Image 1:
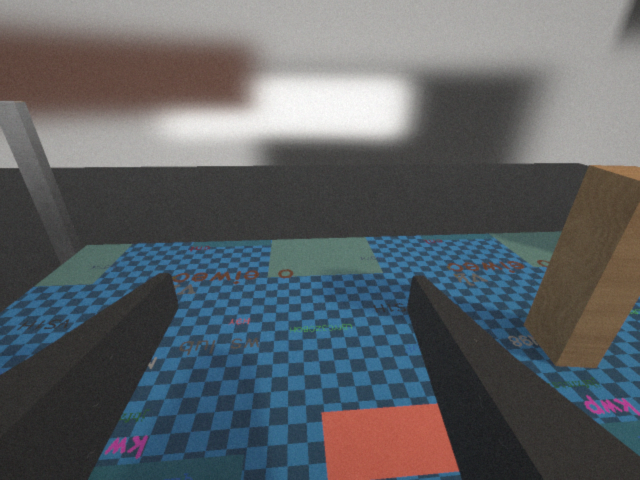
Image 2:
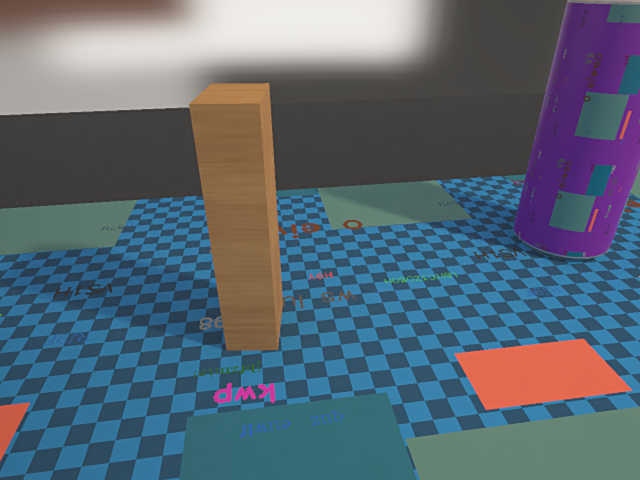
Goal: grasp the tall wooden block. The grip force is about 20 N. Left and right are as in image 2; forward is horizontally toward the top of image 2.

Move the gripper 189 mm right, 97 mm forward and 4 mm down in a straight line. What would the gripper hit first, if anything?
The tall wooden block
